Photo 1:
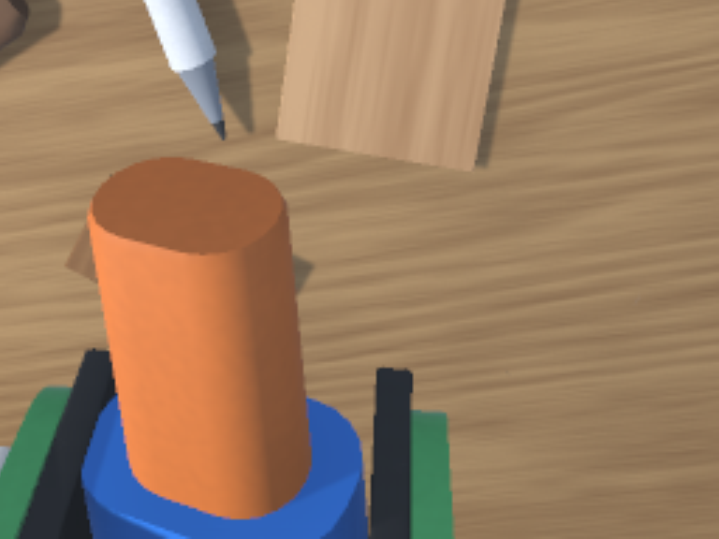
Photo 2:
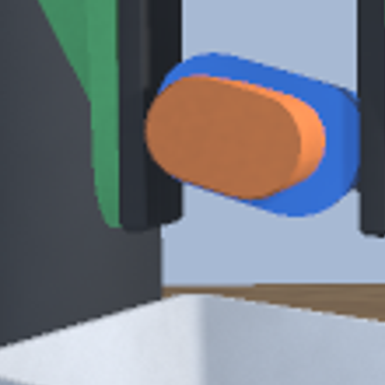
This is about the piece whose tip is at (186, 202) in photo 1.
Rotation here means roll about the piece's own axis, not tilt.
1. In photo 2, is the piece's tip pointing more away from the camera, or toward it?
Toward

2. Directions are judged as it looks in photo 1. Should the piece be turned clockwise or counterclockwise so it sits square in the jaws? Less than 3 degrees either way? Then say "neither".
Counterclockwise

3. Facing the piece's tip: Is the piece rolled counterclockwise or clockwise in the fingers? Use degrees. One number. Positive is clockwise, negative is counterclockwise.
18
